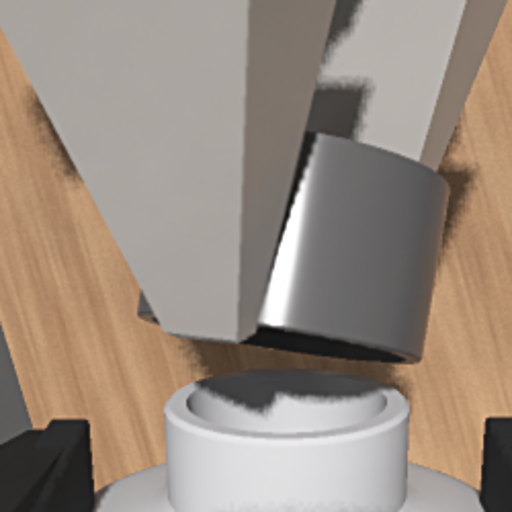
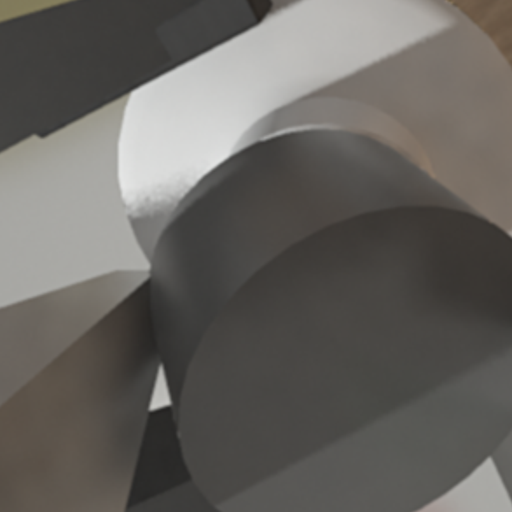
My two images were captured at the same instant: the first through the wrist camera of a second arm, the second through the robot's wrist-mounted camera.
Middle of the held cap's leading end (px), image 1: (278, 340)
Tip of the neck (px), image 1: (286, 399)
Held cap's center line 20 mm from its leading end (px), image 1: (302, 197)
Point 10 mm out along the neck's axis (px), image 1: (286, 331)
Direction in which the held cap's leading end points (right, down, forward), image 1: [-0.16, 0.99, 0.01]
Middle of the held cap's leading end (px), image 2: (306, 279)
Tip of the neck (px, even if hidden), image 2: (325, 247)
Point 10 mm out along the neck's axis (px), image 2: (324, 282)
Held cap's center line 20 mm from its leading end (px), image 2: (366, 369)
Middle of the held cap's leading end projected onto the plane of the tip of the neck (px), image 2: (310, 247)
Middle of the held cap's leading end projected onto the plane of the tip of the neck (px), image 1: (279, 403)

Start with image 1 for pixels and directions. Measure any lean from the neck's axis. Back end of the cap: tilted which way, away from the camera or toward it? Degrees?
Away from the camera, 19°

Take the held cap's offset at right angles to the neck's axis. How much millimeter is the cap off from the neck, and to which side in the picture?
1.0 mm to the left

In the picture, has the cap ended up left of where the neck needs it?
Yes

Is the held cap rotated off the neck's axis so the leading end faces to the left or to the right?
Left

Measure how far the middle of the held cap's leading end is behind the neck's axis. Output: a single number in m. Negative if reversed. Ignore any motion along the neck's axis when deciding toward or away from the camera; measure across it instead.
-0.0020

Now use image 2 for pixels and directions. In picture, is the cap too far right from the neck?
No

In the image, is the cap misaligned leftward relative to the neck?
Yes
